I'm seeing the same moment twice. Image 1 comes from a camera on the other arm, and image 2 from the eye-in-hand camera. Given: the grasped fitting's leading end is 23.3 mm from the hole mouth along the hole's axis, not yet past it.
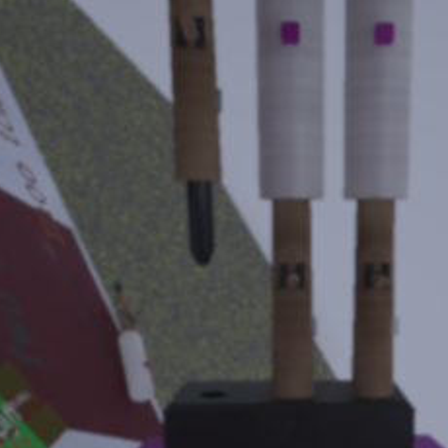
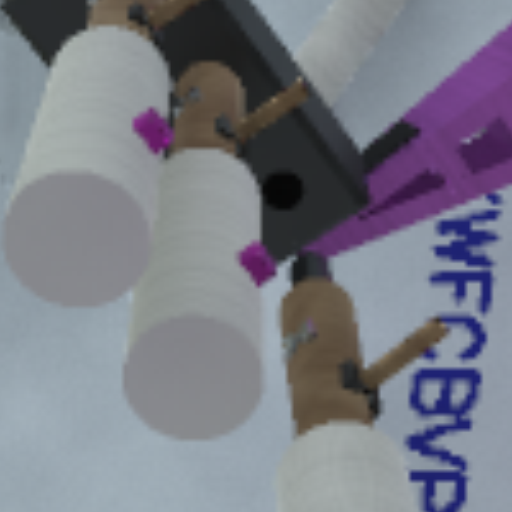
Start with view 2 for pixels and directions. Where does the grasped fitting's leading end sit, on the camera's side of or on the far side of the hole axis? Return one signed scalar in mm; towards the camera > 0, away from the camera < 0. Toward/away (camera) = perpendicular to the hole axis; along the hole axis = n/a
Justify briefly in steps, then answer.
View 2: leading end at (308, 261), hole at (282, 190)
View 1: leading end at (203, 265), hole at (213, 394)
Let g be the gap along the axis, d the offset away from view 2's camera, and s the offset to the right in view 2
s ≈ 2.4 mm
In view 2 it looks 7.6 mm out along the axis: 0.35 g + 0.94 d - 0.01 s = 7.6
In view 1 it looks 22.2 mm out along the axis: 0.97 g + 0.14 d - 0.18 s = 22.2
Solving: g = 23.4 mm, d = -0.6 mm
Answer: 0.6
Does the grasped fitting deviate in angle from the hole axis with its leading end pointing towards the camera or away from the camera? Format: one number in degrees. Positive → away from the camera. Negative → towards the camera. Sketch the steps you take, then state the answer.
Leading end at (308, 261)
50 mm back along its center line: (343, 493)
If it were straight, that would be at (328, 498)
The difference has a component of 4.5 px towards the camera
At about 10.44 px/mm, that's 4.5 / 10.44 = 0.4 mm
Its tail end leans asin(0.4 / 50) = 0° that way
Answer: 0
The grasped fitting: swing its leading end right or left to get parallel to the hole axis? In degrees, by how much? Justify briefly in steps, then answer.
Leading end at (308, 261)
50 mm back along its center line: (343, 493)
If it were straight, that would be at (328, 498)
The difference has a component of 15.8 px right
At about 12.15 px/mm, that's 15.8 / 12.15 = 1.3 mm
Its tail end leans asin(1.3 / 50) = 1° that way, so its leading end points left
Answer: Right, 1 deg
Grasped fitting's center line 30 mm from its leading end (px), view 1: (194, 74)
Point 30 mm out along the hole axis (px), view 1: (207, 225)
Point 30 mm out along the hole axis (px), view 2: (288, 293)
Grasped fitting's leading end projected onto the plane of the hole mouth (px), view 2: (302, 184)
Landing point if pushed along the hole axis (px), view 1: (208, 397)
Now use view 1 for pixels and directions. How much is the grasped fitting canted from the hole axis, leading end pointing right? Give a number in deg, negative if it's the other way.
1
